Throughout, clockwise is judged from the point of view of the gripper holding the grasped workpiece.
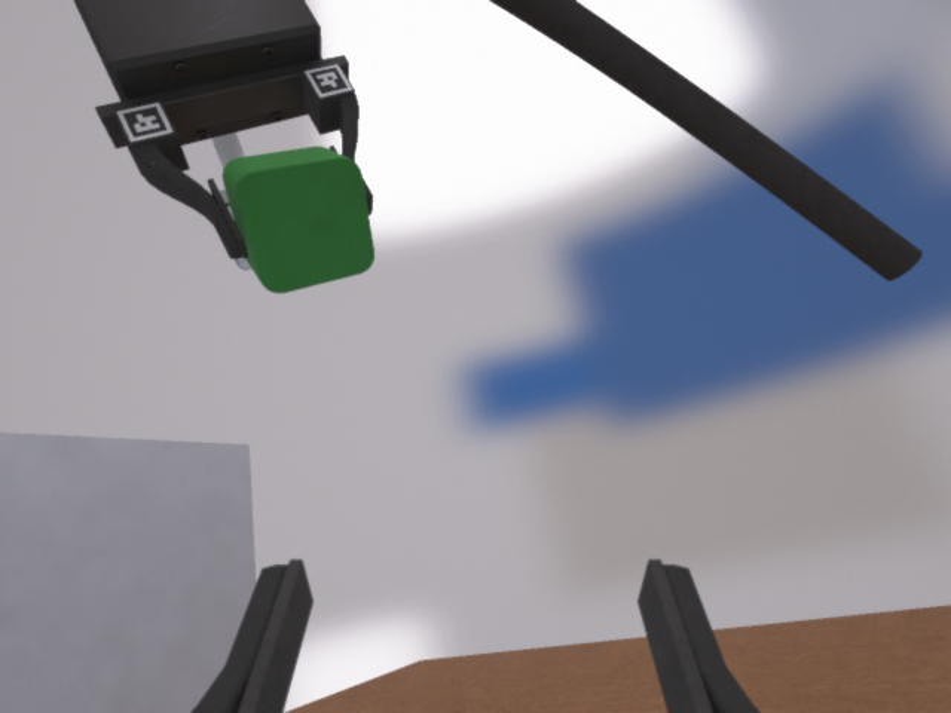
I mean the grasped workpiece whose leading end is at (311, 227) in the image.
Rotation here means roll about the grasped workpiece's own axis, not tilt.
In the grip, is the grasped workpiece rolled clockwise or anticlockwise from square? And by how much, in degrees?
anticlockwise, 6°
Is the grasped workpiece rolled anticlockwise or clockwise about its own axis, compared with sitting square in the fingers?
anticlockwise
